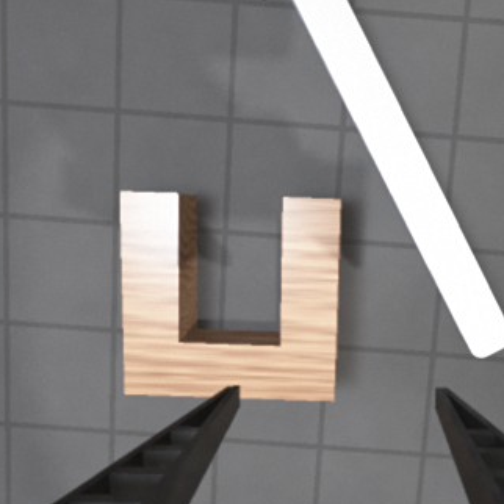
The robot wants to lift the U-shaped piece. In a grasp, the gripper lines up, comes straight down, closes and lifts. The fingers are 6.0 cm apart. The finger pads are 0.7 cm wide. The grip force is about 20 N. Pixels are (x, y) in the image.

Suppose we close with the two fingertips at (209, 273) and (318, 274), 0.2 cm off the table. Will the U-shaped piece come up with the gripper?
No.
